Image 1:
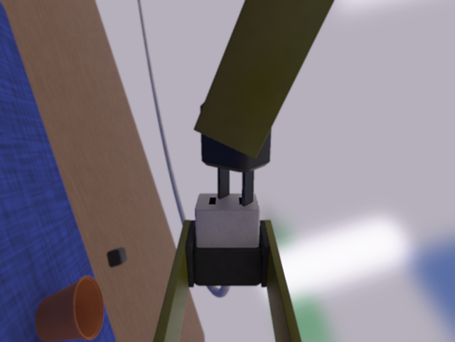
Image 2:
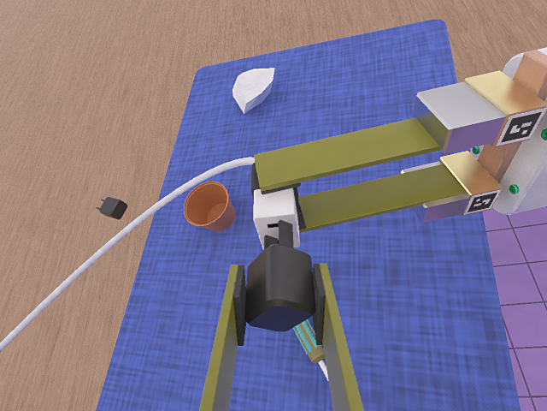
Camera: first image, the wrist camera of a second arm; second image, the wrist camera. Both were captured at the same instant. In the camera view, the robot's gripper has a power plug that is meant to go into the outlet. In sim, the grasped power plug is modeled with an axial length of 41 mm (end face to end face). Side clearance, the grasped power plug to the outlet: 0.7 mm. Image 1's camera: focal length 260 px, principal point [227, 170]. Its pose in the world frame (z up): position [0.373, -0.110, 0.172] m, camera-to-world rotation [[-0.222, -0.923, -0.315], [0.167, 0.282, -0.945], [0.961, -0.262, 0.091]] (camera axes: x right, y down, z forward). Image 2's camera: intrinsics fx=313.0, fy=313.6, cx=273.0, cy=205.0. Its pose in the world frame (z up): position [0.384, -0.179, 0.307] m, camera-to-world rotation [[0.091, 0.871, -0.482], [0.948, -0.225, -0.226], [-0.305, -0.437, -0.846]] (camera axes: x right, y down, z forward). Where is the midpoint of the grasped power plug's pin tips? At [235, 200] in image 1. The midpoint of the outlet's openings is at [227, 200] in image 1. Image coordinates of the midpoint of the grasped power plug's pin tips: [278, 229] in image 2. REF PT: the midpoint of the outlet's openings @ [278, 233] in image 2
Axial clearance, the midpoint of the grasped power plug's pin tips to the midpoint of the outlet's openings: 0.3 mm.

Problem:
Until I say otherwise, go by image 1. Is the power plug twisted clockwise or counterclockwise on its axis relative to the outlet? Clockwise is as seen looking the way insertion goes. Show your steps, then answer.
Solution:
Across its leading end, its midline runs from [222, 196] to [249, 204]
Matched to the outlet, that would run from [218, 200] to [251, 200]
So it's rolled about 39° clockwise
Final answer: clockwise
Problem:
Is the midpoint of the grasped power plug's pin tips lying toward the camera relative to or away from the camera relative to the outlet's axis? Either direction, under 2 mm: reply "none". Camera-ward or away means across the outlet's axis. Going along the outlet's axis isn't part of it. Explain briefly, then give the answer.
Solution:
Image 1: leading end at [235, 200], outlet at [227, 200]
Image 2: leading end at [278, 229], outlet at [278, 233]
Let g be the gap along the axis, d the offset away from image 1's camera, and s the offset to the right in image 1
s ≈ 3.3 mm
In image 1 it looks 0.1 mm out along the axis: 0.92 g + 0.39 d - 0.01 s = 0.1
In image 2 it looks 0.0 mm across the axis (right is positive): -0.99 d - 0.11 s = 0.0
Solving: g = 0.3 mm, d = -0.4 mm
Final answer: none
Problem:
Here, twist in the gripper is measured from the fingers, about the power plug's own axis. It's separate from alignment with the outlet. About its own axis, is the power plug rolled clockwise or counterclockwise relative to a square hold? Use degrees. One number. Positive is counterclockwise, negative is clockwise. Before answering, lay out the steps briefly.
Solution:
Across its leading end, its midline runs from [222, 196] to [249, 204]
Square in the fingers, that would run from [218, 199] to [251, 201]
So it's rolled about 31° clockwise
Final answer: -31
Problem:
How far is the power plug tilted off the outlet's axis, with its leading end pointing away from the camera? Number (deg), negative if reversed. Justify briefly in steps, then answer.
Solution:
Leading end at [235, 200]
20 mm back along its center line: [235, 154]
If it were straight, that would be at [235, 154]
The difference has a component of 0.2 px away from the camera
At about 0.56 px/mm, that's 0.2 / 0.56 = 0.4 mm
Its back end leans asin(0.4 / 20) = 1° that way, so its leading end points toward the camera
Final answer: -1
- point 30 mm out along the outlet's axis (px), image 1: [227, 130]
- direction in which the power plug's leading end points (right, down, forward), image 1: [0.00, 0.96, 0.27]
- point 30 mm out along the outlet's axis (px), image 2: [280, 295]
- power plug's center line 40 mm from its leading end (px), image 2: [279, 318]
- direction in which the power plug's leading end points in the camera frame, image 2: [0.00, -0.75, 0.66]
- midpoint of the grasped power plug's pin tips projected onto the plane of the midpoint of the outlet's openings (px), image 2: [278, 229]
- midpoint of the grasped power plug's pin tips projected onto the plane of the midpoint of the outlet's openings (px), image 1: [235, 201]
